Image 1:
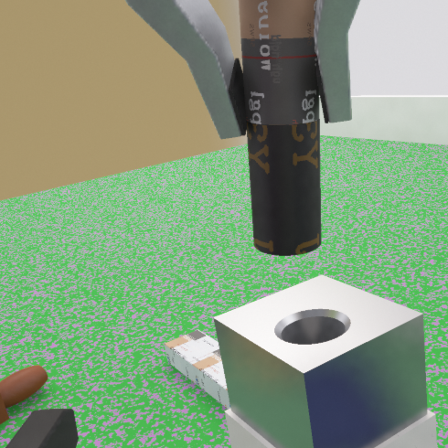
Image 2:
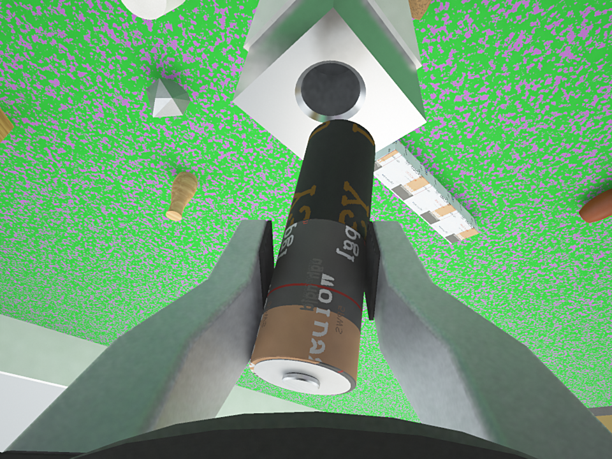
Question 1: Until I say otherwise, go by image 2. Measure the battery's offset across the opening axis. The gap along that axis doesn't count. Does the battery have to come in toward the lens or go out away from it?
out

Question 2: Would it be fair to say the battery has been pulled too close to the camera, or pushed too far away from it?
pulled

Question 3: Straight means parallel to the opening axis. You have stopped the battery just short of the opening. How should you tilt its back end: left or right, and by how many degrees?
Right, 5.4°

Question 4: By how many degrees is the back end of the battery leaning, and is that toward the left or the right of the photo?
5.4°, toward the left.

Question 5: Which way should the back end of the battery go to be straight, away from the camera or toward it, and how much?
Away from the camera, 1.8 degrees.

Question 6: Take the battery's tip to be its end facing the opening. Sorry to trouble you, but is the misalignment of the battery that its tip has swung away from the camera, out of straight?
Yes

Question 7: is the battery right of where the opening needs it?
yes

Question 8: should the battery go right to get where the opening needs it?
no

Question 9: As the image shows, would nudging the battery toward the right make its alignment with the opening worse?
Yes
